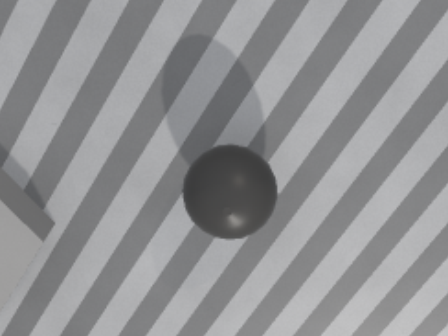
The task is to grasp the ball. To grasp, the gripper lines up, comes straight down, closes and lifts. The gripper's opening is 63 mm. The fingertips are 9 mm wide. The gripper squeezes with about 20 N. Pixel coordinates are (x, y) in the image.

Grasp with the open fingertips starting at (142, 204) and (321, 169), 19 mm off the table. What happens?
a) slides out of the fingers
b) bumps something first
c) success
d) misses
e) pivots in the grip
c
